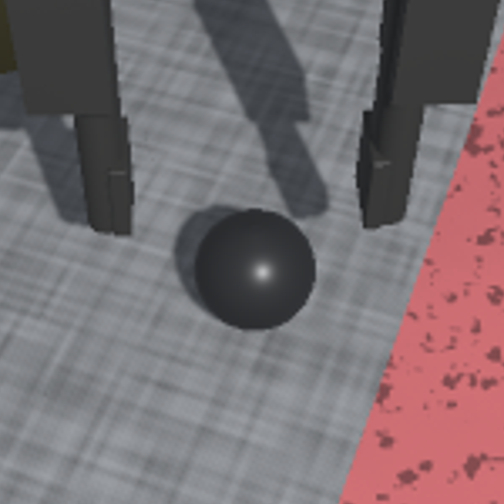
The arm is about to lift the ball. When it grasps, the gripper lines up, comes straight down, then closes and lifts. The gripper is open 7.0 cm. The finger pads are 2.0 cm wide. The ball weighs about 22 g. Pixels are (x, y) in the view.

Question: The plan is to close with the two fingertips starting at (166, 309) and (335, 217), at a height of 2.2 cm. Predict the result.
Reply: It's held firmly, and lifts cleanly.
